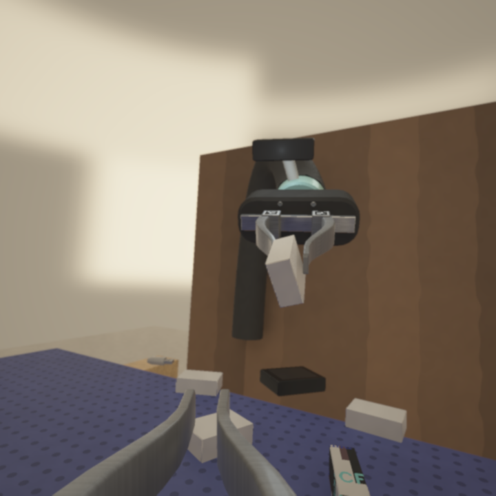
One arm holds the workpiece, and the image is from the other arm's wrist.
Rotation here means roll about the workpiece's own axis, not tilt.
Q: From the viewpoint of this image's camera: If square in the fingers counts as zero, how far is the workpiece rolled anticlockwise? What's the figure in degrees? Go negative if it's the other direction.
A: 17
